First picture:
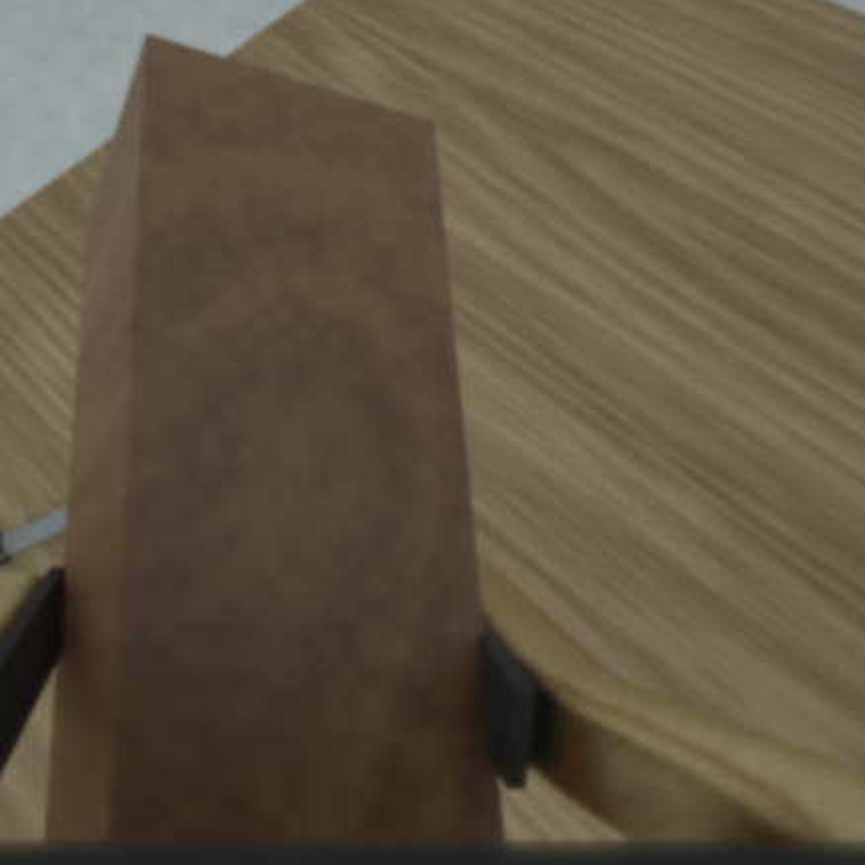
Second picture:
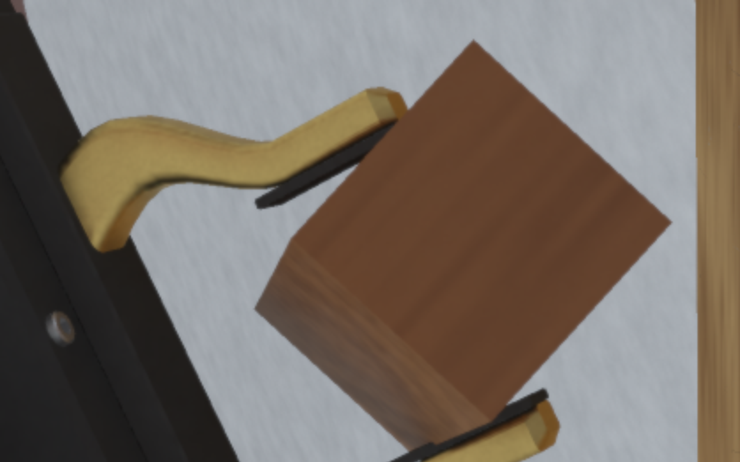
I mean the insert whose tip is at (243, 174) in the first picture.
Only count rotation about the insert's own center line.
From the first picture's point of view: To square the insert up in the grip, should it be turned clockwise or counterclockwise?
Counterclockwise

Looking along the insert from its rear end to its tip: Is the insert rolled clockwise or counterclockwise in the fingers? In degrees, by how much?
21.8 degrees clockwise

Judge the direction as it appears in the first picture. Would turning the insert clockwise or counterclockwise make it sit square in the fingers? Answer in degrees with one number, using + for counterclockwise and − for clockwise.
21.8

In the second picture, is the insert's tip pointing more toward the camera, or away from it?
Toward

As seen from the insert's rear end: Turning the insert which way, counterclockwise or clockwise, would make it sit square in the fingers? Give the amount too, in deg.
21.8 degrees counterclockwise
